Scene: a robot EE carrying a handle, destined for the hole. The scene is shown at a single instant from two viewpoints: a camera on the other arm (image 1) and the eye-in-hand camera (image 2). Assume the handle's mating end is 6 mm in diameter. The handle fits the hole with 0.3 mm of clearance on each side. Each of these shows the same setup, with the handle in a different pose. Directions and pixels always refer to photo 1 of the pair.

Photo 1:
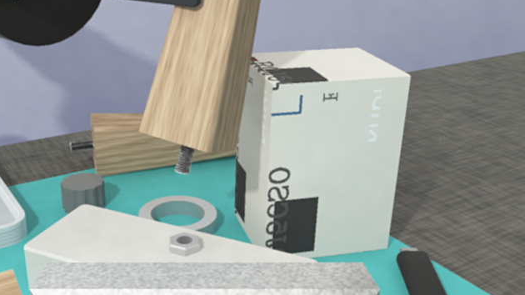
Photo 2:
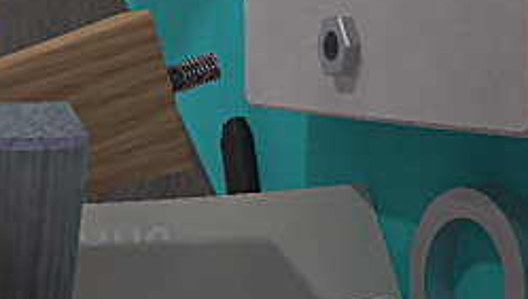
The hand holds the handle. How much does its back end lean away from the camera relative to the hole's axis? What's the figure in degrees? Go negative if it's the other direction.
12
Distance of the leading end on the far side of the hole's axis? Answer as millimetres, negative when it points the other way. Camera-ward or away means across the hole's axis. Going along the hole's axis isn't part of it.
3.8
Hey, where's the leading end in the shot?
(182, 172)
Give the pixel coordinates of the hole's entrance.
(184, 240)
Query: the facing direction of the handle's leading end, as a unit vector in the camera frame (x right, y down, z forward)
[-0.22, 0.96, 0.19]

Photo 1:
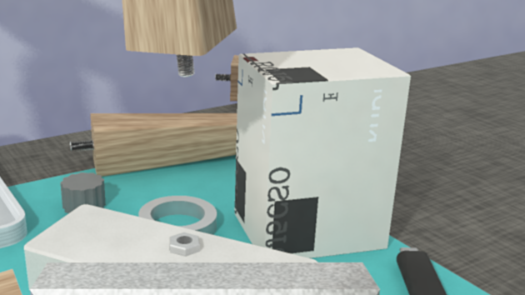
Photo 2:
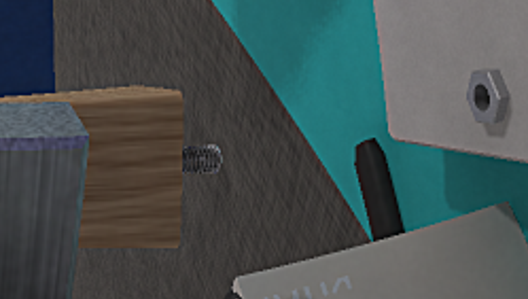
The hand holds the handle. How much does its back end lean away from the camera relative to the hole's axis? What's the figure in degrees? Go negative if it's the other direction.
-6
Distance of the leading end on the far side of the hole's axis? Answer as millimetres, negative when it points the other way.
-0.5
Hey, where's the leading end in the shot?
(186, 74)
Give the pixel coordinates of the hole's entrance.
(184, 240)
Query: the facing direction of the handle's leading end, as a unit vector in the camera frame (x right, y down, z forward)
[0.09, 0.87, 0.49]

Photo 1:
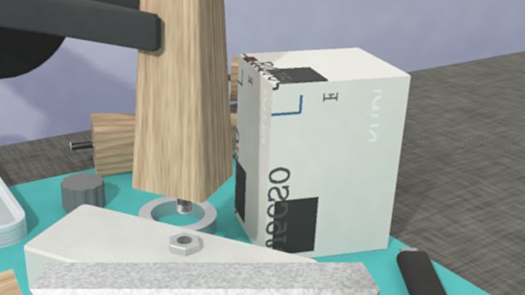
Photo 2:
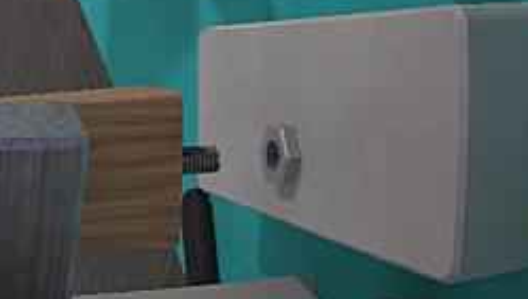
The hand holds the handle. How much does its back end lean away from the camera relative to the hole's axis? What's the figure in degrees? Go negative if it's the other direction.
0
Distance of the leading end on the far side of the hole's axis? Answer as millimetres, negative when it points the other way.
0.0
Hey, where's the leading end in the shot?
(184, 210)
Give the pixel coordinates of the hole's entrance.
(184, 240)
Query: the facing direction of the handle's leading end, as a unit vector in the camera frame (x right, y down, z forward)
[-0.01, 0.92, 0.40]

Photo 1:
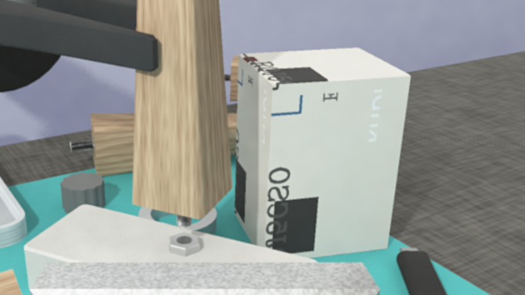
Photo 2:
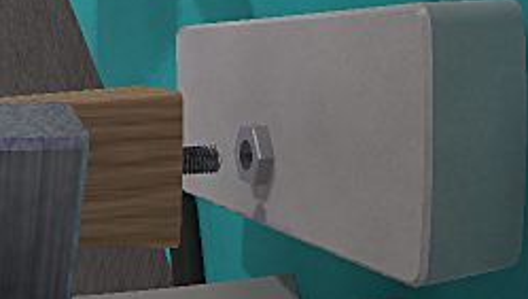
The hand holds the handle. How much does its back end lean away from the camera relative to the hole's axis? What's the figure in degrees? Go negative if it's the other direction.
-1
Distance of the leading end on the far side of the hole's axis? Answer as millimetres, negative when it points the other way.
0.2
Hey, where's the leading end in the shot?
(184, 224)
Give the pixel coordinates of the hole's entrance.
(184, 240)
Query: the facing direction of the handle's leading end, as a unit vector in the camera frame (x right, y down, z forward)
[0.01, 0.91, 0.41]

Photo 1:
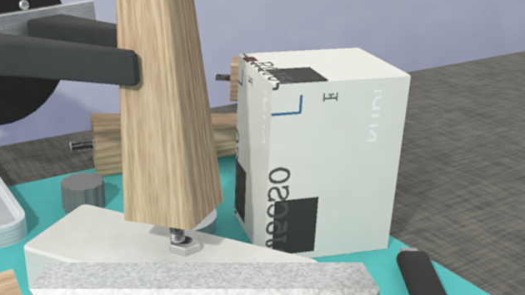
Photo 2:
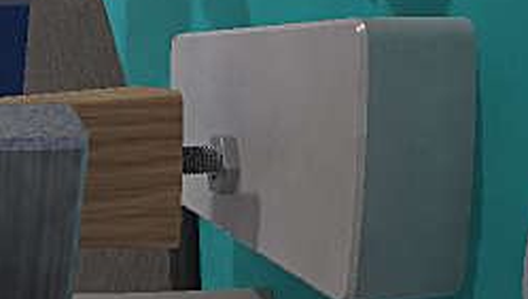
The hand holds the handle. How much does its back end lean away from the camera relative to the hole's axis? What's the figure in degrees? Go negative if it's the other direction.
4
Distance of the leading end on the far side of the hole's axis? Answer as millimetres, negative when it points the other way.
-0.3
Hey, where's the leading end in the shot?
(177, 239)
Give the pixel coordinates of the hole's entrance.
(184, 240)
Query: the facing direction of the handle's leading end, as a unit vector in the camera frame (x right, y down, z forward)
[0.07, 0.94, 0.34]
